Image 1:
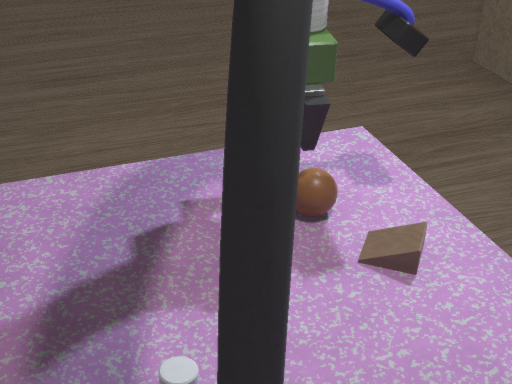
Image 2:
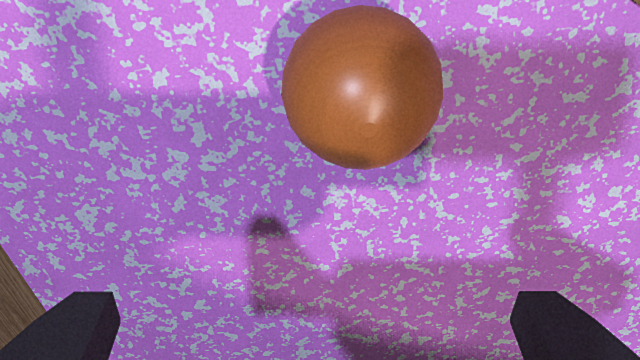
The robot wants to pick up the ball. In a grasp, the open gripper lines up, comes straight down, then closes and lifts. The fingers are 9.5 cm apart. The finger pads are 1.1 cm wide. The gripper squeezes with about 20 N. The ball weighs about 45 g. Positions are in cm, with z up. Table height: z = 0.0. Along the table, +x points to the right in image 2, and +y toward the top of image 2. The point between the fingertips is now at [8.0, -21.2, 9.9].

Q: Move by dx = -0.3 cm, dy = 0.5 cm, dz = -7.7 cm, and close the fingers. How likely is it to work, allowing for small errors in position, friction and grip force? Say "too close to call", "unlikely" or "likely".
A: too close to call
